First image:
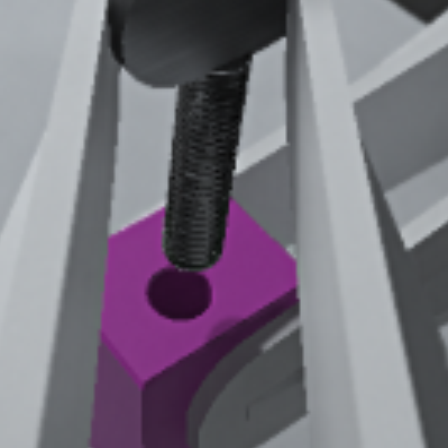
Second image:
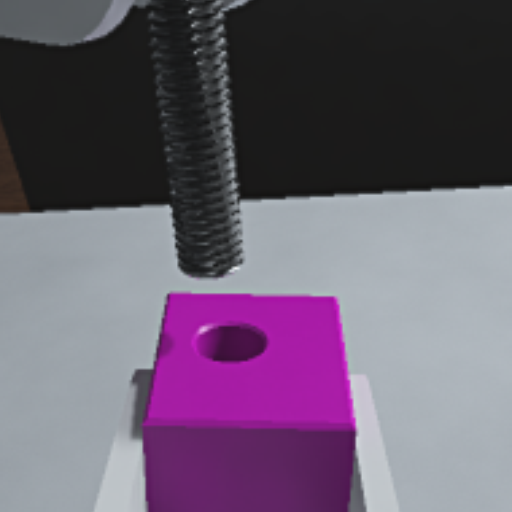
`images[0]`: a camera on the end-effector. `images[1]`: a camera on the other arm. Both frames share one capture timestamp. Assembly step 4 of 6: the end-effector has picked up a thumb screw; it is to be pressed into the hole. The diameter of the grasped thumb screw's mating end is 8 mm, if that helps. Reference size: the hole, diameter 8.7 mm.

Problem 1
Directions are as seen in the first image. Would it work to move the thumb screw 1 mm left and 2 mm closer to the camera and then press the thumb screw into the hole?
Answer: No. That move goes the wrong way. Tilt the thumb screw's rear end 3.7 degrees left and 3.4 degrees farther from the camera, pivoting on its leading end. Move the thumb screw 1 mm left and 2 mm farther from the camera. Then push it straight in.
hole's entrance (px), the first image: [180, 291]
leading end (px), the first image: [191, 248]
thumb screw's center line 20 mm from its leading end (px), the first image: [206, 137]
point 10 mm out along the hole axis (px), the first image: [182, 239]
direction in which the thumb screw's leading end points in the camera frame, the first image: [-0.10, 0.80, 0.59]
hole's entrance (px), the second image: [230, 341]
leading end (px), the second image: [211, 264]
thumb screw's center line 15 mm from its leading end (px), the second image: [198, 142]
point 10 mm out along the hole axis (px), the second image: [230, 269]
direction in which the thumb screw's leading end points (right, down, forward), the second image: [0.07, 0.85, 0.53]
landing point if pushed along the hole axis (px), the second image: [211, 340]
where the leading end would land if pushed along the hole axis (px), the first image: [190, 303]
